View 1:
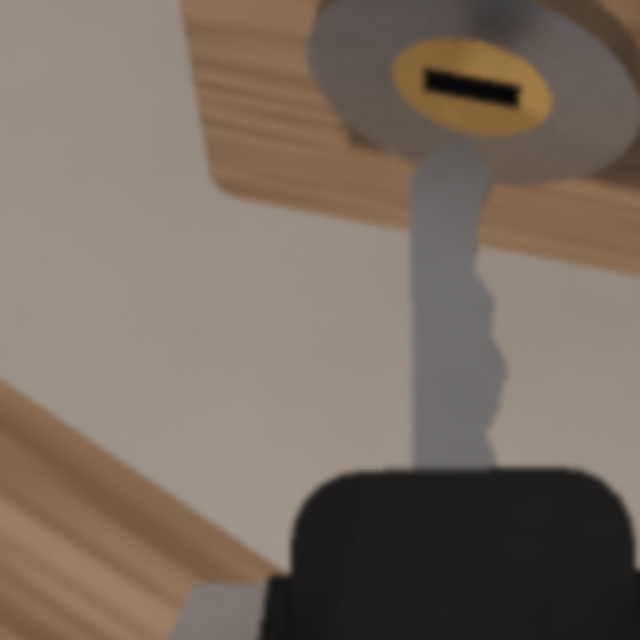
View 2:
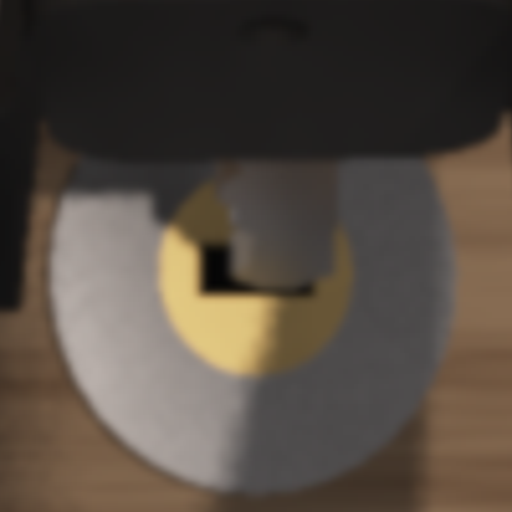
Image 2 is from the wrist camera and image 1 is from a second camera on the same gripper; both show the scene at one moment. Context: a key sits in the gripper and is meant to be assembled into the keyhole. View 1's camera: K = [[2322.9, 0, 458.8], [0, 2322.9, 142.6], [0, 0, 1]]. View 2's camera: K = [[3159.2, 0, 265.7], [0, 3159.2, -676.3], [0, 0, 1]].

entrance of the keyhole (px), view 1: [472, 87]
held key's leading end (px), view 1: [455, 146]
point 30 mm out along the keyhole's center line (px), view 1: [384, 405]
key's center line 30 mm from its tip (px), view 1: [462, 513]
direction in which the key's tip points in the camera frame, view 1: [-0.02, -0.93, 0.36]
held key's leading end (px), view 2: [278, 268]
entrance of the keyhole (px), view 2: [256, 271]
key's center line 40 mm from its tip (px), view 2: [274, 50]
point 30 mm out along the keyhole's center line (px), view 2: [374, 230]
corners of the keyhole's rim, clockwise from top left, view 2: [197, 244], [315, 245], [315, 298], [197, 297]
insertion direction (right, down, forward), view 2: [-0.23, 0.35, 0.91]
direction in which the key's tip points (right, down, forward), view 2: [0.01, 0.55, 0.84]
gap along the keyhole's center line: 0.0062 m
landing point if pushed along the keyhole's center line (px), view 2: [256, 275]
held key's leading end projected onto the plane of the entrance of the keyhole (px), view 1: [472, 85]
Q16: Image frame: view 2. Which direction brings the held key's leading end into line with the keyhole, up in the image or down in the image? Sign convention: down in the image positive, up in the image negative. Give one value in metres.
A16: -0.0003
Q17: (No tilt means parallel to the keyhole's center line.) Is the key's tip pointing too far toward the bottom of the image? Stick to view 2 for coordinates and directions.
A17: Yes
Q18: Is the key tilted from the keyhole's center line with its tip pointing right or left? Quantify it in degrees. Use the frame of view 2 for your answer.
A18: right, 14°
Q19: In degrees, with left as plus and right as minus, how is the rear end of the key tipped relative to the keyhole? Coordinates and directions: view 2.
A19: +14°
